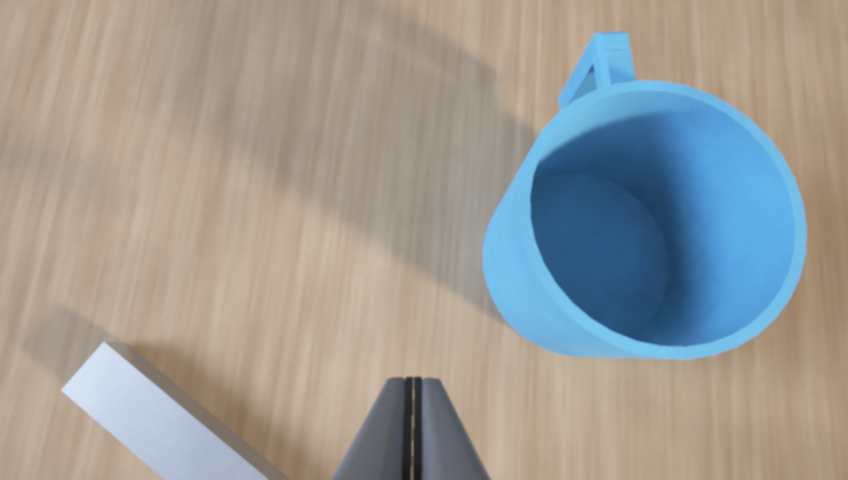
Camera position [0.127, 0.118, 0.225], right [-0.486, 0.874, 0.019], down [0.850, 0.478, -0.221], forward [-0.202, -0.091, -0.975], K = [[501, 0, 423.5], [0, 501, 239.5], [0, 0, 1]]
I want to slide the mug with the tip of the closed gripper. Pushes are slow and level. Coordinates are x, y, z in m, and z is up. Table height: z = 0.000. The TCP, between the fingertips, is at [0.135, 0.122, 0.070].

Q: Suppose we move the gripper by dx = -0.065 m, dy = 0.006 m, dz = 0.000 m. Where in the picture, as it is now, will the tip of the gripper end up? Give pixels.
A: [528, 210]

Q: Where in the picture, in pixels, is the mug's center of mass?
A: [602, 230]

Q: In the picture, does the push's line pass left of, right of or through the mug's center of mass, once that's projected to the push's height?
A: Left of it

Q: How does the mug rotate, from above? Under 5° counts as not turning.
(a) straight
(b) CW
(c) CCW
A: b

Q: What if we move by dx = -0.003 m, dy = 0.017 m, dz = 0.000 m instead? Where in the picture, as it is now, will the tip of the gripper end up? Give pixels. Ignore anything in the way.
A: [467, 402]

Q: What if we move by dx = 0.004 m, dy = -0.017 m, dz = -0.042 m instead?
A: [370, 363]

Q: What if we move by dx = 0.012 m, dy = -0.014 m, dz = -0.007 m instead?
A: [355, 395]

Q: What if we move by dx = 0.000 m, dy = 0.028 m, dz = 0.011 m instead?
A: [502, 438]

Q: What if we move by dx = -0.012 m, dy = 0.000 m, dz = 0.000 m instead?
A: [432, 349]

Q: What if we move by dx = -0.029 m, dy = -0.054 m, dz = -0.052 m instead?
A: [335, 250]

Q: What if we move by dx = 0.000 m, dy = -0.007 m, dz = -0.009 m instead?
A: [394, 372]
